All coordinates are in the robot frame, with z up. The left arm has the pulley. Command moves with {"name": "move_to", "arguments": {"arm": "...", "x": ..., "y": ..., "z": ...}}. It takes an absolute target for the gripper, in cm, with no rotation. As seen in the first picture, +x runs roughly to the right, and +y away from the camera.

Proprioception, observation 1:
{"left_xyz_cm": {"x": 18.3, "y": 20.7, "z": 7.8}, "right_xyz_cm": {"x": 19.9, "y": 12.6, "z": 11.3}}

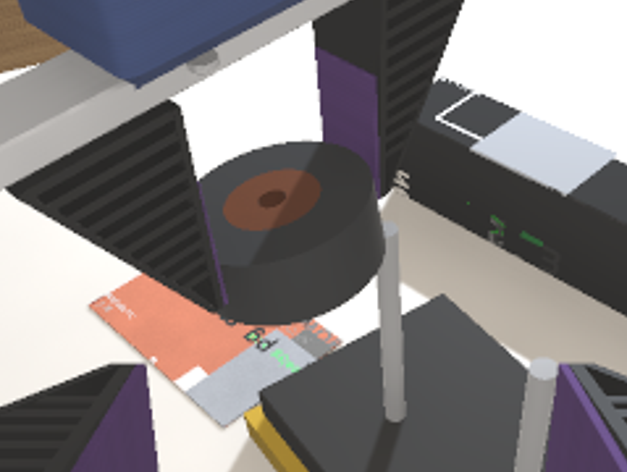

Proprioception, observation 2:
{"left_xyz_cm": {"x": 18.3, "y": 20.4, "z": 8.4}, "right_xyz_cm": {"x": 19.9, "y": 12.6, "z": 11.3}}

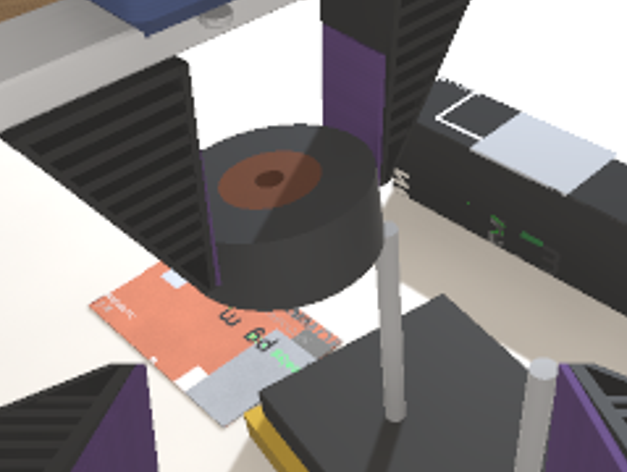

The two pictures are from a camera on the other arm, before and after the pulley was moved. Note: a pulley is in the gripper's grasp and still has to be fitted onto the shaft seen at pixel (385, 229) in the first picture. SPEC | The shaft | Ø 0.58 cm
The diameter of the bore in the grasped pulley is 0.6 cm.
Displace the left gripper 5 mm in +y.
{"name": "move_to", "arguments": {"arm": "left", "x": 18.3, "y": 20.9, "z": 8.4}}

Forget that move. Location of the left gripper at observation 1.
{"x": 18.3, "y": 20.7, "z": 7.8}
